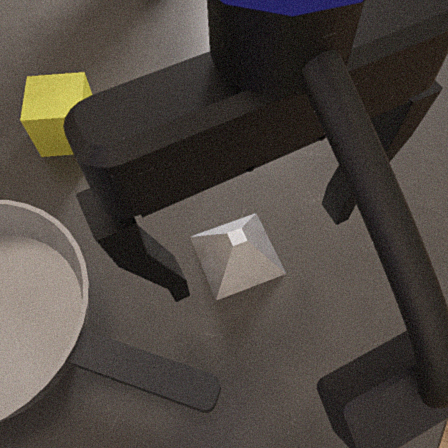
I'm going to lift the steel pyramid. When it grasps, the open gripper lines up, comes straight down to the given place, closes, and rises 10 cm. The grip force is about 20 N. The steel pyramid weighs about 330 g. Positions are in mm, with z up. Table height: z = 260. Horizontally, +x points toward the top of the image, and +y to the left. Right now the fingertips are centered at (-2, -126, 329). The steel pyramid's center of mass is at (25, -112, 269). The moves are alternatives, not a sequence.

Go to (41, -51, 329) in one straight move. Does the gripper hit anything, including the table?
No

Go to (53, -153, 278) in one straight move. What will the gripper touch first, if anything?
The steel pyramid
